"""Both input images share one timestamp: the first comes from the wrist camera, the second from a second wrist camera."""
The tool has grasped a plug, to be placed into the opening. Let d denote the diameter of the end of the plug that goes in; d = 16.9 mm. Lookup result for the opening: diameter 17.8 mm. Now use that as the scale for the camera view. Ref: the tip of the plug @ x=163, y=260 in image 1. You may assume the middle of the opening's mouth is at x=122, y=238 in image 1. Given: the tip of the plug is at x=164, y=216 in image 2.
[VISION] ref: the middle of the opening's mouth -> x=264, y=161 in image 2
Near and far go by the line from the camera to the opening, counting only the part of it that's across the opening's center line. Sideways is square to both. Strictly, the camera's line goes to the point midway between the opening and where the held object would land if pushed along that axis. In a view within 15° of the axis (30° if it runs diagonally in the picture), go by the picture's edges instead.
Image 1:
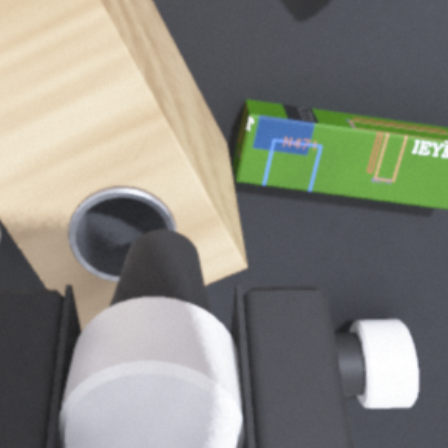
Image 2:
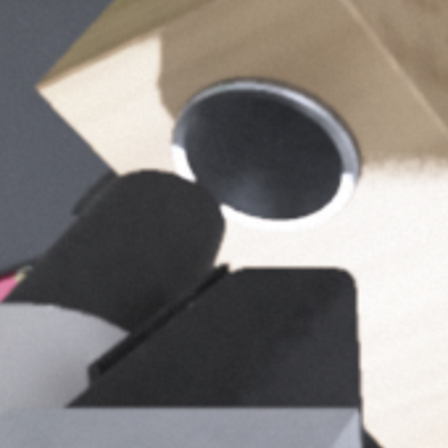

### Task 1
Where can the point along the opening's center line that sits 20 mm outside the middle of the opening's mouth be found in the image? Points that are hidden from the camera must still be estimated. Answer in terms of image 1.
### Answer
x=113, y=308
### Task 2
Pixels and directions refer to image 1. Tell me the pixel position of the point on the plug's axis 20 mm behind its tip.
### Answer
x=157, y=340
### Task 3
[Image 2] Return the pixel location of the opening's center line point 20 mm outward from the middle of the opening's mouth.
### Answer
x=192, y=288
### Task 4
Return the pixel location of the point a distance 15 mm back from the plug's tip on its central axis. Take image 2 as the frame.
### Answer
x=102, y=320
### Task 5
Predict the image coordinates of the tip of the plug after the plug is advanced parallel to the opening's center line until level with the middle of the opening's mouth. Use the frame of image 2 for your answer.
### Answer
x=195, y=167
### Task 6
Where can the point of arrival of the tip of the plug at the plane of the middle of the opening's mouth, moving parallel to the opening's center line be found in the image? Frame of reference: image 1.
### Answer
x=164, y=233
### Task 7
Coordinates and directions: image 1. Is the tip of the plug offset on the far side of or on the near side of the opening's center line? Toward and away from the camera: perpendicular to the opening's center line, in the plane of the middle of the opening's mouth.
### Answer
Near side
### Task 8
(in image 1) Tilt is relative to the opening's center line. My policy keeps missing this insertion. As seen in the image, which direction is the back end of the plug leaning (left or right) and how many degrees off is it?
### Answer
Left, 2 degrees
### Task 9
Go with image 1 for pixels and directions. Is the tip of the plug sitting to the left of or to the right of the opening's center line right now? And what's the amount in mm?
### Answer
Right, 7.8 mm
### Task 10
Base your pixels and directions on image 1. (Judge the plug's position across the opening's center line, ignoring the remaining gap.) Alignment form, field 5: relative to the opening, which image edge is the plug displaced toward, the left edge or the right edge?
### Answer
Right edge
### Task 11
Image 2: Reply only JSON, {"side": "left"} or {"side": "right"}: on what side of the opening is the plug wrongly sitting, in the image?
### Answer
{"side": "left"}
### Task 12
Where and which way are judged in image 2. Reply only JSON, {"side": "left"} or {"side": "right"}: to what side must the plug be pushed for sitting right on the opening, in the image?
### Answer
{"side": "right"}
